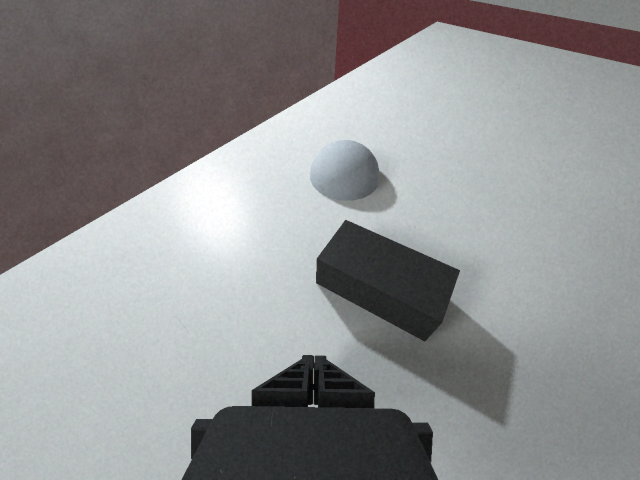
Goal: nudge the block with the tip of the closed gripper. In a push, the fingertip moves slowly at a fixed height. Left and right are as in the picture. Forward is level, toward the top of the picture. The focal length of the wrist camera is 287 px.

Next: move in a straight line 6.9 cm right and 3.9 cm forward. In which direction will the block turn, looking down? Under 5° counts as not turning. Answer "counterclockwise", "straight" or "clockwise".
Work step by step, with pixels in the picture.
The push goes from [313, 371] to [419, 308].
In the picture, it goes mostly right.
The center of mass is at [383, 277].
The push's line passes below the center of mass.
Pushing right, below the center of mass, turns it counterclockwise.
Answer: counterclockwise

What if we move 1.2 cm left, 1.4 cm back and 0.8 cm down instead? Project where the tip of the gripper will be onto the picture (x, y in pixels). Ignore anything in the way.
[291, 402]

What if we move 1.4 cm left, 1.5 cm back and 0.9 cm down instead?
[287, 405]

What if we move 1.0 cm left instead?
[296, 371]

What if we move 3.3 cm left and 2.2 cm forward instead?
[260, 332]

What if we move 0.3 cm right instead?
[319, 371]
